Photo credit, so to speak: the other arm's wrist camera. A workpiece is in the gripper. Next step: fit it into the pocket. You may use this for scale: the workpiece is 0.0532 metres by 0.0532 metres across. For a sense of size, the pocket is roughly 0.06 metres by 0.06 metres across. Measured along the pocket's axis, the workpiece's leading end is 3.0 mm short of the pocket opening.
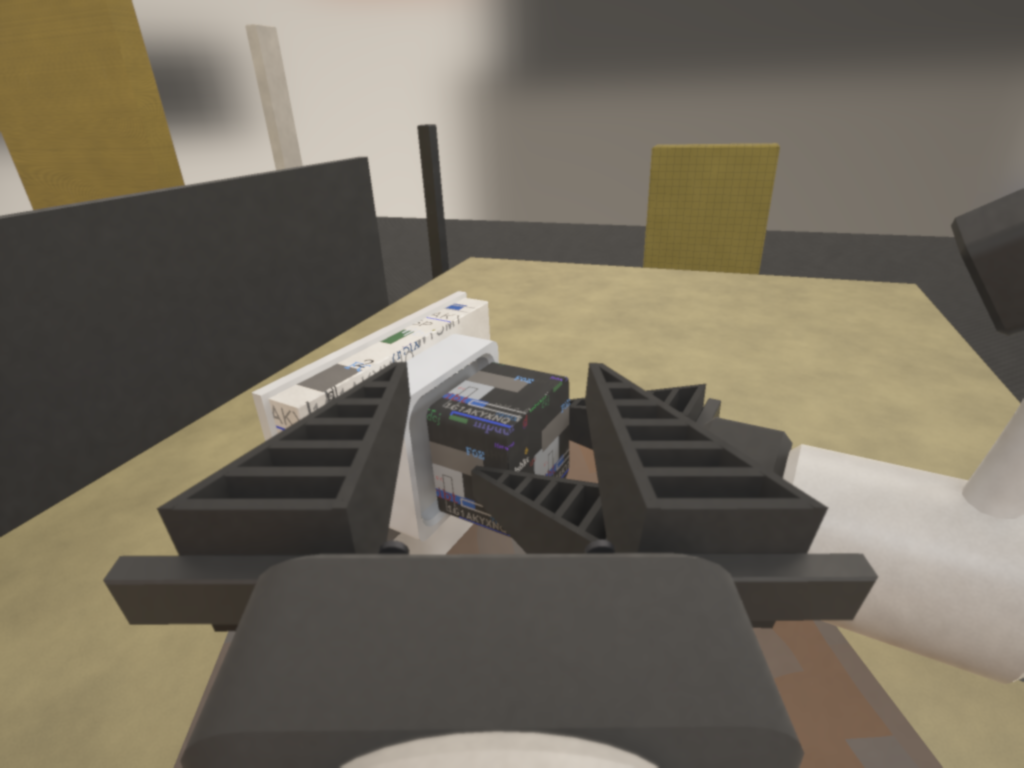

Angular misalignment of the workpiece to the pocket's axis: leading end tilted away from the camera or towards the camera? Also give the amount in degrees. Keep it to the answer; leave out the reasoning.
away, 0.8°
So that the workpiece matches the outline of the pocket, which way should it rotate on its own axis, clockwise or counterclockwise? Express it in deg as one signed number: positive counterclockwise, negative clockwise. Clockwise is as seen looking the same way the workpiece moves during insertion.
0.0
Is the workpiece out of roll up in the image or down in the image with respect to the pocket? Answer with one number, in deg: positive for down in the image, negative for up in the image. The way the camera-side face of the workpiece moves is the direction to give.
0.0
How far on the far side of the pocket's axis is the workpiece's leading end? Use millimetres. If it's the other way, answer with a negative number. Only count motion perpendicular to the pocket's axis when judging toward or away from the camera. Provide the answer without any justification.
0.9
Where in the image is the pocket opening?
(460,437)
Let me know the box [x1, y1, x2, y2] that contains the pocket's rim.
[410, 352, 498, 529]
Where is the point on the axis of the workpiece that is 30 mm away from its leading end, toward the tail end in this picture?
(526,451)
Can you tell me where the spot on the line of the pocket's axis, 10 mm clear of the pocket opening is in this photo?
(479,443)
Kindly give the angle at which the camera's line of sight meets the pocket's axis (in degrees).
59.0°
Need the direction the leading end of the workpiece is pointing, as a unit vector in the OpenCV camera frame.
[-0.86, -0.19, 0.47]
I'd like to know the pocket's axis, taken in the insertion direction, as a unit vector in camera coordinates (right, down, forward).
[-0.87, -0.20, 0.46]
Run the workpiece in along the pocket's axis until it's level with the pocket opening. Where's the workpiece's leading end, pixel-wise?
(463,433)
